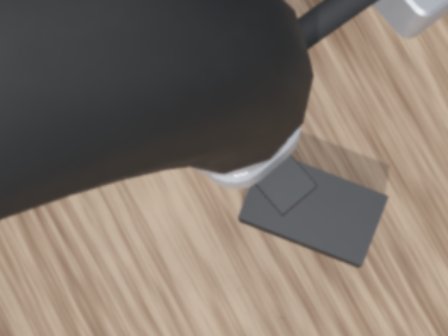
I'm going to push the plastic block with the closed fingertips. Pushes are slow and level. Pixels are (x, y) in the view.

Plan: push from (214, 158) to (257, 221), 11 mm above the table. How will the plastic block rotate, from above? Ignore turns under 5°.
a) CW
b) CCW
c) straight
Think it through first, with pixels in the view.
In the view, it goes mostly down.
The center of mass is at (312, 209).
The push's line passes left of the center of mass.
Pushing down, left of the center of mass, turns it counterclockwise.
Answer: b
